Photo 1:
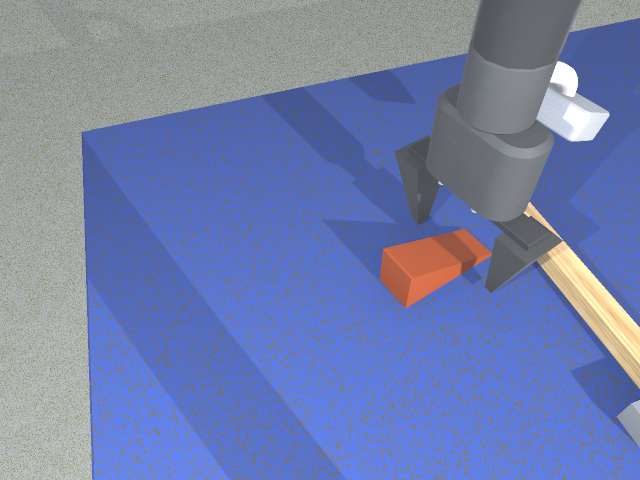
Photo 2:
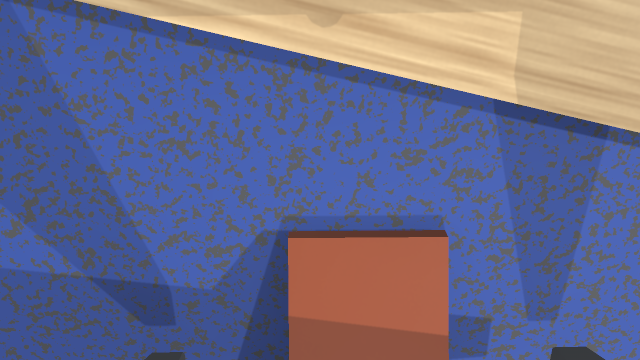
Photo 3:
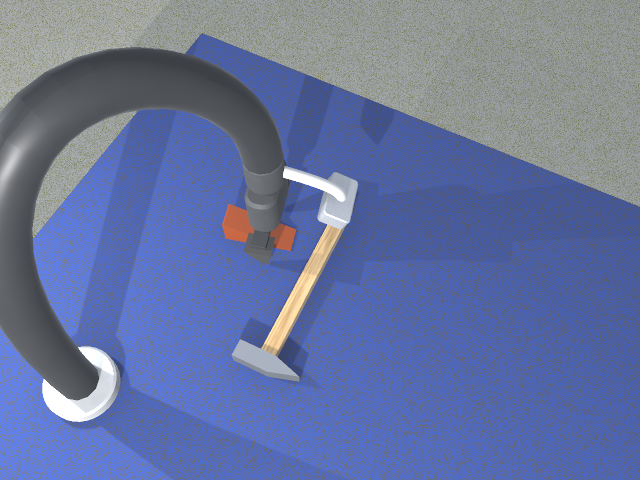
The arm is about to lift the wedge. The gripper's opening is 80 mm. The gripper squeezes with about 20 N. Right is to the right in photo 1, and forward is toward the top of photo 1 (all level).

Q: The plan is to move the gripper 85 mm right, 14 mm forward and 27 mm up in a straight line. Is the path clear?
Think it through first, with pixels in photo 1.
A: Path of the gripper's tip: (454, 252) to (562, 216)
Height above the table: 8 mm to 35 mm
Nothing is in the way.
Answer: Yes.
